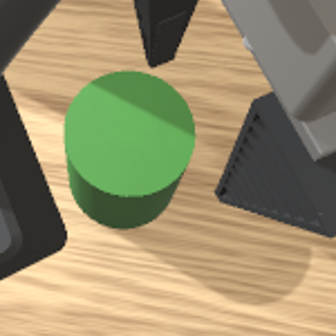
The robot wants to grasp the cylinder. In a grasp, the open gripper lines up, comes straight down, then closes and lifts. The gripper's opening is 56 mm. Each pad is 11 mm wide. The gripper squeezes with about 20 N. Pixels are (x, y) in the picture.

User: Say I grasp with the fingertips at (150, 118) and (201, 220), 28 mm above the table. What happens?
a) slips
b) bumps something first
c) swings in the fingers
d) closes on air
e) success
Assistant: b
